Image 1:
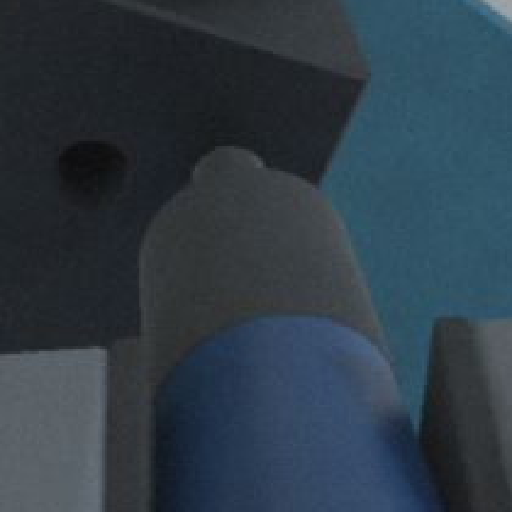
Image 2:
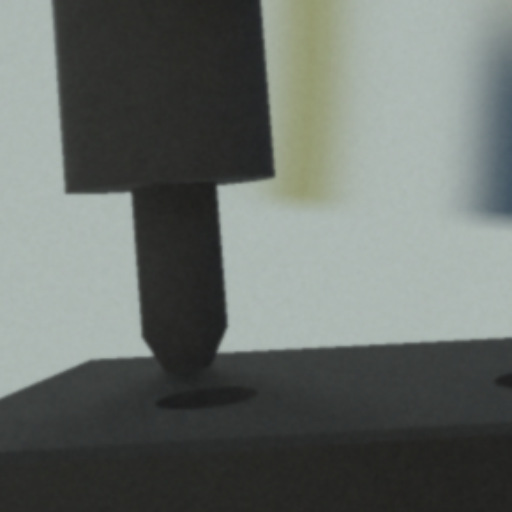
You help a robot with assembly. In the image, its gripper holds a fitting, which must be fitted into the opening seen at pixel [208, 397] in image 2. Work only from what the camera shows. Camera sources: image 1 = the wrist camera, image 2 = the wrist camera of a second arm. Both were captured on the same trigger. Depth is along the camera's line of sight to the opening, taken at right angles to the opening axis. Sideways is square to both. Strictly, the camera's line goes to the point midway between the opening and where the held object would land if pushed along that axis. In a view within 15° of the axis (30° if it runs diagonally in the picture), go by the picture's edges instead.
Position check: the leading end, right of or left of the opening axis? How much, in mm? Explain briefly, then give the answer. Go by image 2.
Leading end at (188, 368), opening at (208, 397)
Gap along the axis ≈ 0.2 mm
Pushed straight in, it lands at (188, 371)
Its miss has a component of 18.7 px left
Scale that way ≈ 14.96 px/mm
Offset = 18.7 / 14.96 = 1.2 mm
Final answer: Left, 1.2 mm
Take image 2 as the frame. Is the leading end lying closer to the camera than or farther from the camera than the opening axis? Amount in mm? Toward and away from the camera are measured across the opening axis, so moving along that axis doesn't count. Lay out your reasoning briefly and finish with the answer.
Image 2: leading end at (188, 368), opening at (208, 397)
Image 1: leading end at (225, 164), opening at (91, 175)
Let g be the gap along the axis, d the offset away from image 2's camera, and s the offset to the right in image 2
s ≈ -1.2 mm
In image 2 it looks 2.4 mm out along the axis: 0.98 g + 0.2 d = 2.4
In image 1 it looks 10.9 mm across the axis (right is positive): 1.0 d + 0.01 s = 10.9
Solving: g = 0.2 mm, d = 10.9 mm
Final answer: Farther, 10.9 mm
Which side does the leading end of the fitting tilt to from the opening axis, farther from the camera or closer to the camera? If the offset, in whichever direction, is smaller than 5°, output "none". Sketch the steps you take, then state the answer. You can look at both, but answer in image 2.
Leading end at (188, 368)
20 mm back along its center line: (169, 111)
If it were straight, that would be at (182, 111)
The difference has a component of 0.5 px farther from the camera
At about 1.35 px/mm, that's 0.5 / 1.35 = 0.4 mm
Its tail end leans asin(0.4 / 20) = 1° that way, so its leading end points closer to the camera
Final answer: none
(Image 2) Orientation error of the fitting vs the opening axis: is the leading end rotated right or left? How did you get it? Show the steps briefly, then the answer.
Leading end at (188, 368)
20 mm back along its center line: (169, 111)
If it were straight, that would be at (182, 111)
The difference has a component of 13.4 px left
At about 13.75 px/mm, that's 13.4 / 13.75 = 1.0 mm
Its tail end leans asin(1.0 / 20) = 3° that way, so its leading end points right
Final answer: Right
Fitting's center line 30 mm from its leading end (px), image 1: (275, 411)
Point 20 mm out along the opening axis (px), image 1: (83, 337)
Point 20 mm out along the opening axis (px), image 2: (200, 97)
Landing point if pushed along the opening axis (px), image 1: (225, 162)
